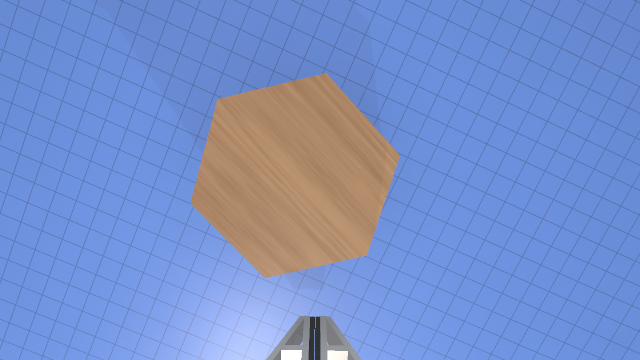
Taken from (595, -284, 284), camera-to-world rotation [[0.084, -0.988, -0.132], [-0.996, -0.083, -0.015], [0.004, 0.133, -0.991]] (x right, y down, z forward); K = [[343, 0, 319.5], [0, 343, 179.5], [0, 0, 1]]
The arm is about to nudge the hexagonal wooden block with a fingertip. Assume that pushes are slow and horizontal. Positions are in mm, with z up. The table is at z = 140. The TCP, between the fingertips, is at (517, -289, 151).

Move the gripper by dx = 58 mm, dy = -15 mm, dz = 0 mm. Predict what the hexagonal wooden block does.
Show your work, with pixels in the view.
The push goes from (315, 325) to (365, 190).
In the view, it goes mostly up.
The center of mass is at (297, 174).
The push's line passes right of the center of mass.
Pushing up, right of the center of mass, turns it counterclockwise.
Answer: It slides, and turns counterclockwise by about 25° (seen from above).
